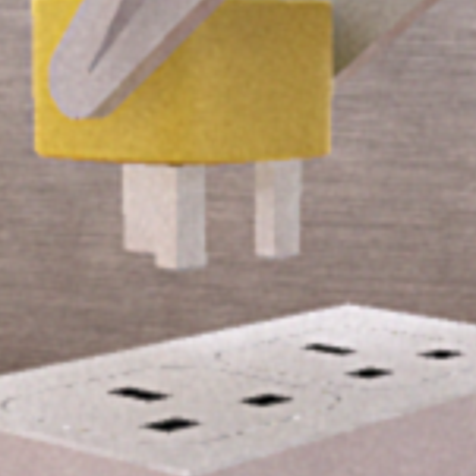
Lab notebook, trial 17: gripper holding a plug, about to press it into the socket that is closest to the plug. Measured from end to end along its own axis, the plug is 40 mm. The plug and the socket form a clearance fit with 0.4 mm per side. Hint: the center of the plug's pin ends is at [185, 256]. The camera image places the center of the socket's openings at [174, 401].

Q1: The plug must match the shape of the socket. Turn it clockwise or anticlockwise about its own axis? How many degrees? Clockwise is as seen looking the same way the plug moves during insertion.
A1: 1° anticlockwise
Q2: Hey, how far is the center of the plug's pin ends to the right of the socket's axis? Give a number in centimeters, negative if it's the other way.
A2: +0.14
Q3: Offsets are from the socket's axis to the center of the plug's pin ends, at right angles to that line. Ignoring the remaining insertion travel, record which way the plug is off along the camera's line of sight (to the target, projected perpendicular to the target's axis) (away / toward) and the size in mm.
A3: Away, 6.0 mm
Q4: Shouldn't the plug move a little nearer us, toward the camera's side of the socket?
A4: Yes
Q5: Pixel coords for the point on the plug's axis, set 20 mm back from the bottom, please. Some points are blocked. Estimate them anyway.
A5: [184, 128]
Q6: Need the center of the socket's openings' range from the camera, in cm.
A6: 27.2 cm
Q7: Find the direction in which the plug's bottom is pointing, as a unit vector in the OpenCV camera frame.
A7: [-0.01, 0.98, 0.18]
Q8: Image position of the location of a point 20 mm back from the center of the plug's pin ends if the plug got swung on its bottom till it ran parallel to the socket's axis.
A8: [187, 128]
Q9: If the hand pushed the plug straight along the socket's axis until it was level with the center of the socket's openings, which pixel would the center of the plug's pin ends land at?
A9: [183, 393]
